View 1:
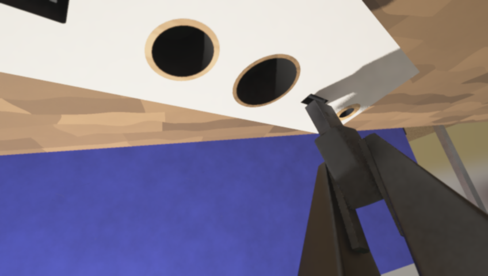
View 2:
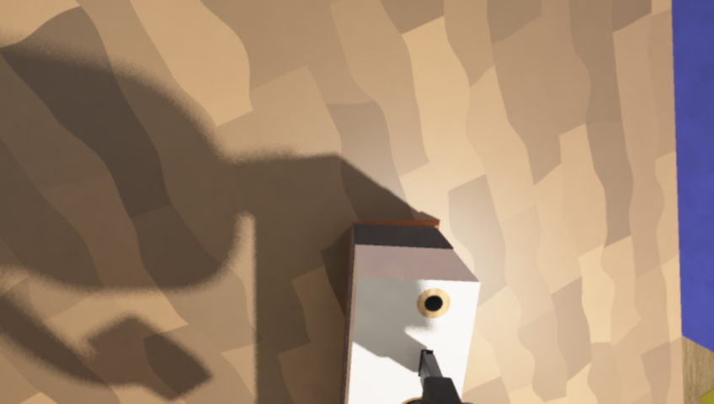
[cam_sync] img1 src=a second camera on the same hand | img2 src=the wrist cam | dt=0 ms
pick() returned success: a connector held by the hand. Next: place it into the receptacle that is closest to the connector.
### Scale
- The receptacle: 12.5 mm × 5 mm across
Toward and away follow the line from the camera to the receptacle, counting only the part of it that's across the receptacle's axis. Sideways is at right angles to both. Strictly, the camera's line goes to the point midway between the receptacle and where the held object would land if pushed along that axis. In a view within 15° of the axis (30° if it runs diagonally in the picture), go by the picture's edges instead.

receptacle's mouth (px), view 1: (314, 101)
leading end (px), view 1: (318, 106)
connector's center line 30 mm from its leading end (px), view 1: (364, 184)
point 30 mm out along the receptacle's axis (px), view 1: (360, 177)
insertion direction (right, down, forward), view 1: [-0.31, -0.83, 0.46]
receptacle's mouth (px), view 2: (425, 363)
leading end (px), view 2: (427, 367)
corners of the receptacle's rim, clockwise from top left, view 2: (421, 349), (434, 349), (430, 377), (417, 376)
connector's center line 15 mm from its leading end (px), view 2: (438, 400)
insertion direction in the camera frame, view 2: [-0.03, -0.24, 0.97]
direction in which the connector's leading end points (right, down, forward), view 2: [-0.04, -0.24, 0.97]
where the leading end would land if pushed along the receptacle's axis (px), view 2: (425, 363)
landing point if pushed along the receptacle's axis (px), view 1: (315, 101)
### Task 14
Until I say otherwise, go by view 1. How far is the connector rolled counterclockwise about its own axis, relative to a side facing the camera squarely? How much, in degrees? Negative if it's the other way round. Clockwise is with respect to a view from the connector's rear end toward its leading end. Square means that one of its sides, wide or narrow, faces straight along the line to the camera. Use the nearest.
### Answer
20
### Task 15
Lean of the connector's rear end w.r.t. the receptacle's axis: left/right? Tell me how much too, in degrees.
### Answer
0°
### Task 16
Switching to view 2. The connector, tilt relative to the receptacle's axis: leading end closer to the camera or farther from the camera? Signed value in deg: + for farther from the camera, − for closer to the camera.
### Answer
0
